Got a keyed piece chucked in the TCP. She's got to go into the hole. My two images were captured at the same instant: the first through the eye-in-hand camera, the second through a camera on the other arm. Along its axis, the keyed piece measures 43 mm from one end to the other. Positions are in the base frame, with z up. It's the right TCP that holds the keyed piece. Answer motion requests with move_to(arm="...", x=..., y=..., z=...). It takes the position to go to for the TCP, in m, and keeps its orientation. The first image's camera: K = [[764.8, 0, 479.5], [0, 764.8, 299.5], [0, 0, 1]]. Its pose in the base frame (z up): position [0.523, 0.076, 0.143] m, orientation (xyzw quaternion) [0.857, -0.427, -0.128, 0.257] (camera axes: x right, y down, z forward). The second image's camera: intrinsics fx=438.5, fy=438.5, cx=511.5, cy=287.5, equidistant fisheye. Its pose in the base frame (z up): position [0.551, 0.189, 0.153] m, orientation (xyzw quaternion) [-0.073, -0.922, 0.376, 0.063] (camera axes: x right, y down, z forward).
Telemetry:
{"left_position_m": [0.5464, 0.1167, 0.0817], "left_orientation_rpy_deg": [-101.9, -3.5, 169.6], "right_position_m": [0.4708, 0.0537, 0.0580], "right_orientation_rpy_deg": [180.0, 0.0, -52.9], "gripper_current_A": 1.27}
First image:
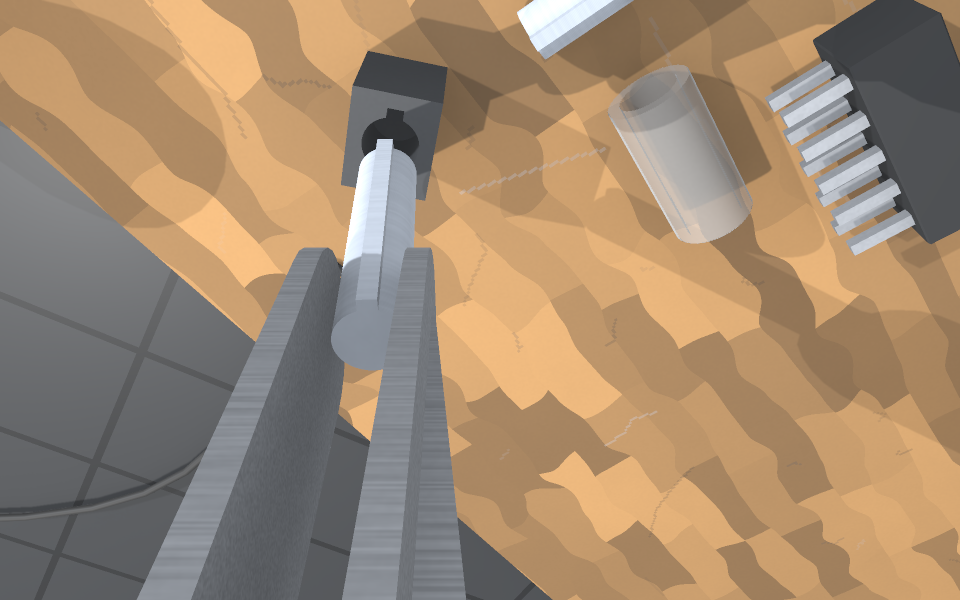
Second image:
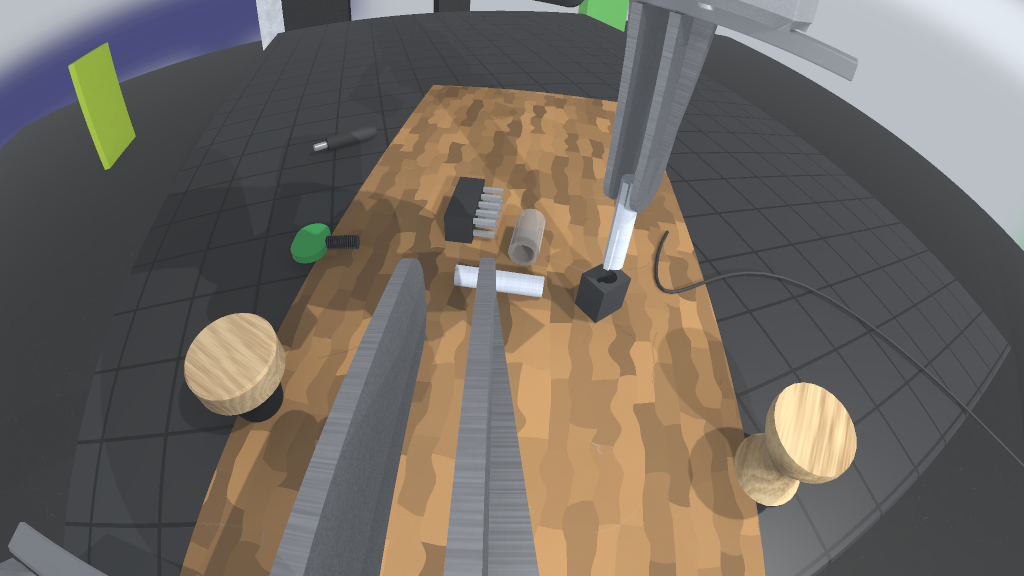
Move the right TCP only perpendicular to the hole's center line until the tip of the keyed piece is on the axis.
move_to(arm="right", x=0.4728, y=0.0552, z=0.0580)
